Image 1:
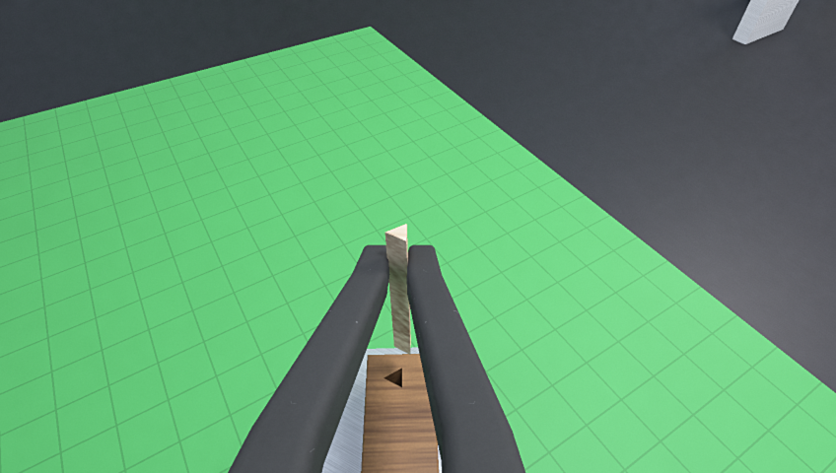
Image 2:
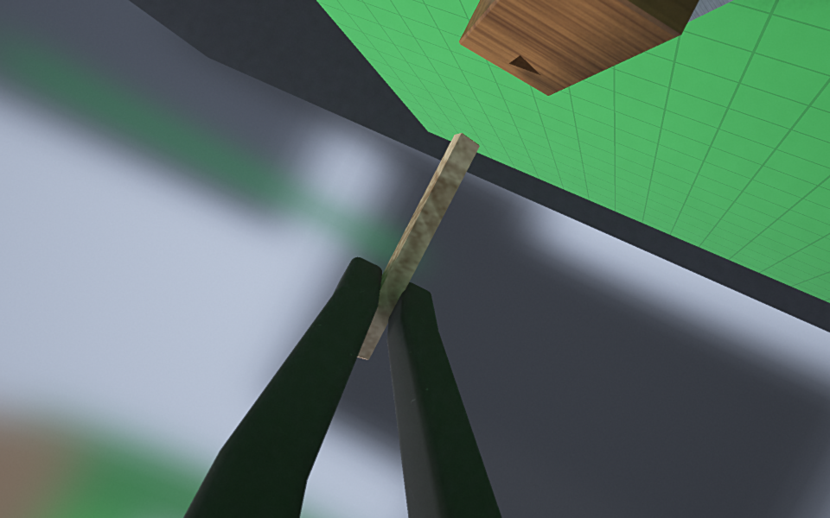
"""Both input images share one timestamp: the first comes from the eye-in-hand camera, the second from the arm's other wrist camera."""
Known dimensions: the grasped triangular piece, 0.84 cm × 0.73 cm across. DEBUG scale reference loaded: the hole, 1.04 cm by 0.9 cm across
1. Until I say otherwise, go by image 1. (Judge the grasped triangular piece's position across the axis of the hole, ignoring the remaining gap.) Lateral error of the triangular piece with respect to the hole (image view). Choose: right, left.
Right
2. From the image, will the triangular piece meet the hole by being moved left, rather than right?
Yes
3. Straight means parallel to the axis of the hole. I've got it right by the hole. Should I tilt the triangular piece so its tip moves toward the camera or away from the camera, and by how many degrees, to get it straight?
Tip away from the camera, 2°
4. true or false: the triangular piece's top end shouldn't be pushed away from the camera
true
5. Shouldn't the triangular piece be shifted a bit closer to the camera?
Yes
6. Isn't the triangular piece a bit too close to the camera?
No
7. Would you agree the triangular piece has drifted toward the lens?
No
